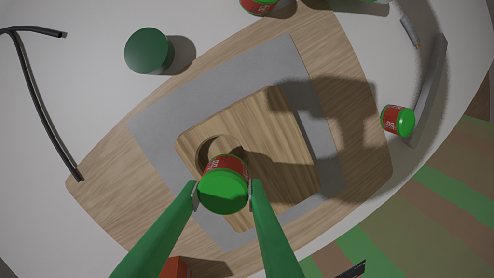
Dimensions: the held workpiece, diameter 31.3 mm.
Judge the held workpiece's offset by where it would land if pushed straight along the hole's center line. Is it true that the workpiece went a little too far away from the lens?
Yes
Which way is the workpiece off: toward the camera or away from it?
Away from the camera, 6.3 mm.
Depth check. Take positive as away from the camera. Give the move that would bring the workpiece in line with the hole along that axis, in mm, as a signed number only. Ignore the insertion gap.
-6.3
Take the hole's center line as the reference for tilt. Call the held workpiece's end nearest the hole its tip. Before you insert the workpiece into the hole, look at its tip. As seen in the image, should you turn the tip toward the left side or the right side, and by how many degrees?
The left side, 9 degrees
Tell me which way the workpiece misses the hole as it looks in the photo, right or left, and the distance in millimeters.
Right, 2.8 millimeters
